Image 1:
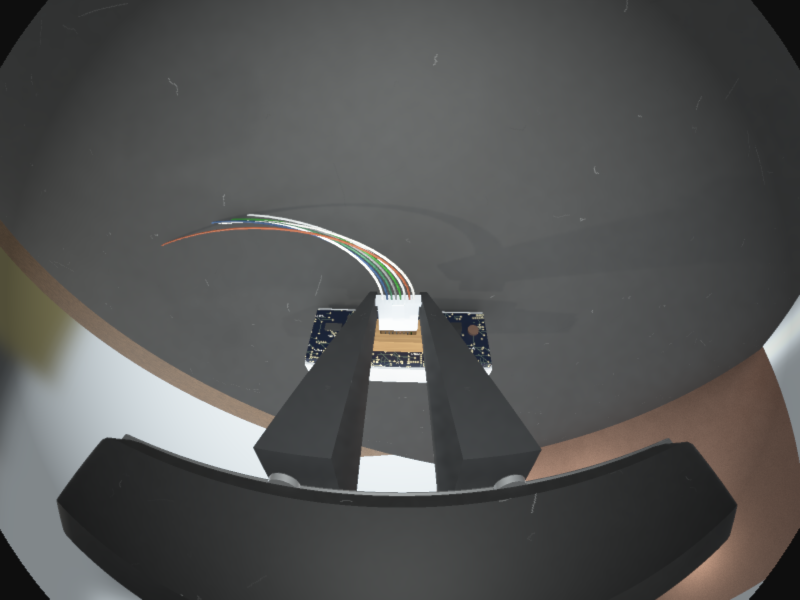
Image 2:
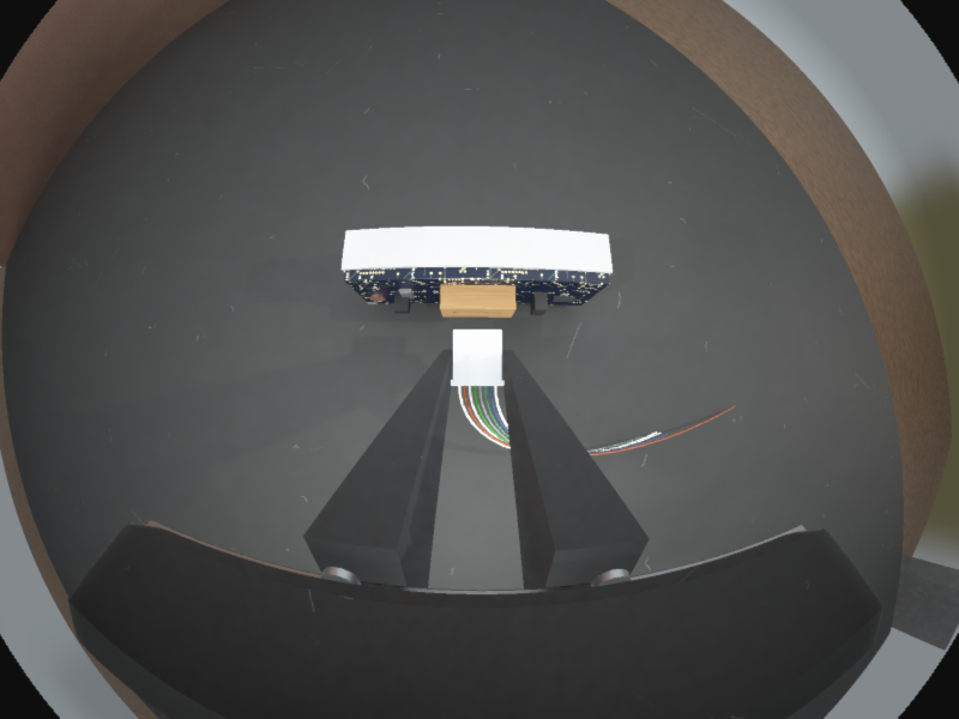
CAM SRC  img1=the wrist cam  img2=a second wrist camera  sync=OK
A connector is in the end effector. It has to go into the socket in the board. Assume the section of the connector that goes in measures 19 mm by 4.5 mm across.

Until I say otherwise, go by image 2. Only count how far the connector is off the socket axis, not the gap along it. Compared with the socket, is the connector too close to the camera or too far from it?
Too close
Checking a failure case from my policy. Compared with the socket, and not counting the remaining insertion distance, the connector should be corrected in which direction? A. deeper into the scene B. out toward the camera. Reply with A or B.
A
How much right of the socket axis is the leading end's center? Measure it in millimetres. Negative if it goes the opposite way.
0.0
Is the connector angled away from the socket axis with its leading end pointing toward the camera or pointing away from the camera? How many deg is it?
0°
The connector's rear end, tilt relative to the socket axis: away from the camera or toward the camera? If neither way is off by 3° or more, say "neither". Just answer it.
neither
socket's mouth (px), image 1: [398, 330]
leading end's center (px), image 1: [398, 326]
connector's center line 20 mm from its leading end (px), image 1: [398, 301]
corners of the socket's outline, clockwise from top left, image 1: [380, 326], [416, 327], [416, 334], [379, 333]
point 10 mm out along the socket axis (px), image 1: [398, 319]
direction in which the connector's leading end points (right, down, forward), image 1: [0.00, 0.65, 0.76]
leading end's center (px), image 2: [477, 330]
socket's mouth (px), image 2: [477, 313]
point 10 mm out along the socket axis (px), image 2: [477, 337]
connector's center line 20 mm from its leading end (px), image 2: [477, 381]
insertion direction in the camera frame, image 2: [0.00, -0.99, 0.10]
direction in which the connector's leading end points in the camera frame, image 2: [0.00, -0.99, 0.10]
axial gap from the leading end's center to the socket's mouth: 7.8 mm
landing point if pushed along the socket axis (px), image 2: [477, 311]
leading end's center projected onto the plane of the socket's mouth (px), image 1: [398, 335]
